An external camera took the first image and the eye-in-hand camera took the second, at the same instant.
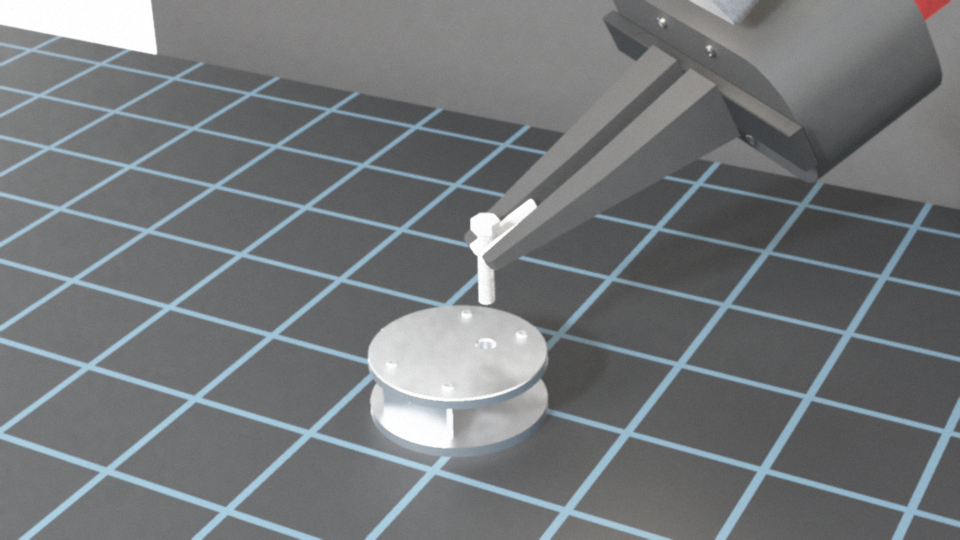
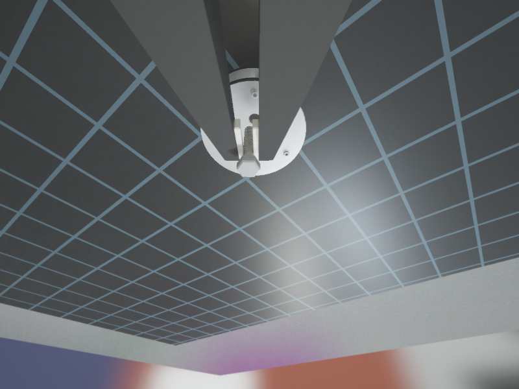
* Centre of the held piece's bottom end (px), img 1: (486, 300)
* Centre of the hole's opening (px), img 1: (485, 344)
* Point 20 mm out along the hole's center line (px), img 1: (484, 298)
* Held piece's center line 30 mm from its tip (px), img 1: (485, 229)
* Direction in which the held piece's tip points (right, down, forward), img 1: [0.02, 0.88, 0.48]
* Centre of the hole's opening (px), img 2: (254, 119)
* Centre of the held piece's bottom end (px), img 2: (249, 130)
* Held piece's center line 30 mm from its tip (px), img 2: (248, 163)
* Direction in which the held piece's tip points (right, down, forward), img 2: [-0.01, -0.70, 0.71]
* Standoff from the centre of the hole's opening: 17.1 mm
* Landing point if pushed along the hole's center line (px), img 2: (250, 116)
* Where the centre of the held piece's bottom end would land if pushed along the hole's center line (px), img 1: (487, 339)
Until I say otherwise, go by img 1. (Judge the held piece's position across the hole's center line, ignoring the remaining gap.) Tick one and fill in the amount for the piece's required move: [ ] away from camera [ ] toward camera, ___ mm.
Toward camera, 3.2 mm
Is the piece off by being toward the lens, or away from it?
Away from the lens, 3.2 mm.
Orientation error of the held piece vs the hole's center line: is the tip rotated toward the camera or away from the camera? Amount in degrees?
0 deg
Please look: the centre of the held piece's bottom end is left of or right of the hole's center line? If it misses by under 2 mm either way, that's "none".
none
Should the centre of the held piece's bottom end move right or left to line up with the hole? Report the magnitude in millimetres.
Left, 0.8 mm
